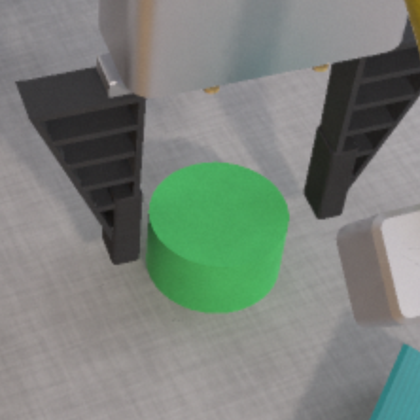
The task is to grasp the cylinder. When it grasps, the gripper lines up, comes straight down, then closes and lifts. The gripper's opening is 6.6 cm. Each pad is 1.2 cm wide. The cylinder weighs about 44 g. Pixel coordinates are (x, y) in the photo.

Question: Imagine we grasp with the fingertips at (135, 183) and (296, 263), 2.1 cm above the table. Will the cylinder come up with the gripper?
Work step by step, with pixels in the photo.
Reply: Way in: clear.
The fingers overlap it by 0.5 cm from their tips.
Width at the pads: 4.8 cm
Once gripped, the pads press on it head-on.
Weight: about 44 g
Center of mass: (215, 237), 0.1 cm horizontally from the middle of where it's gripped
The pads can hold that.
Answer: Yes
